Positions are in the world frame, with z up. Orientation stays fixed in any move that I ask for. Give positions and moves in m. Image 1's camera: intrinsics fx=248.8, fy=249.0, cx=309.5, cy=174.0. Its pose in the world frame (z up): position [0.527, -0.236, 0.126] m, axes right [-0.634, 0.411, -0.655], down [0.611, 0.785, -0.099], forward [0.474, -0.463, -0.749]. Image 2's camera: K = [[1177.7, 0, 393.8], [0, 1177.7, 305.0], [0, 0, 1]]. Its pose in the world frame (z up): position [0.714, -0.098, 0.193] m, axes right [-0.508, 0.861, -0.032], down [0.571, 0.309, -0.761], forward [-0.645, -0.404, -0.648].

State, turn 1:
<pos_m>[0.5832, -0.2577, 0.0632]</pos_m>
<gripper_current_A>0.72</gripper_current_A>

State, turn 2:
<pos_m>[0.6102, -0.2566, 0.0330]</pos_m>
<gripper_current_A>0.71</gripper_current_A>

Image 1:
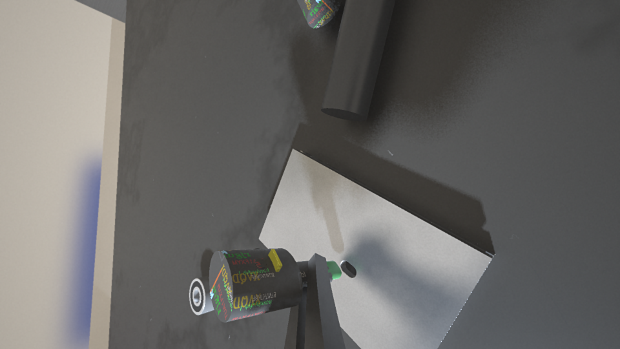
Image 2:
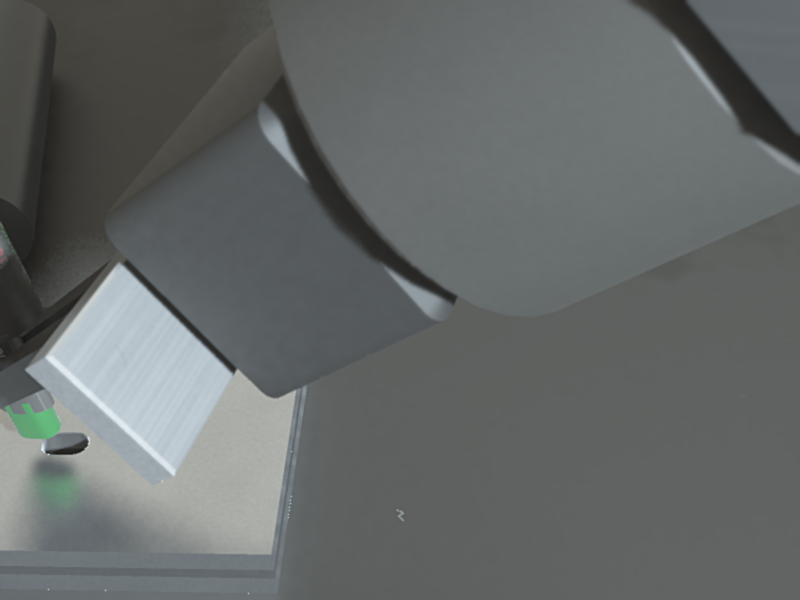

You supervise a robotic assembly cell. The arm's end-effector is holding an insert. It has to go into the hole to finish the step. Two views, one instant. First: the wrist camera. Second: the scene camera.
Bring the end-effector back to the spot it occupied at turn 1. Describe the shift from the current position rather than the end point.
[-0.0270, -0.0011, 0.0302]
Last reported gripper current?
0.71 A
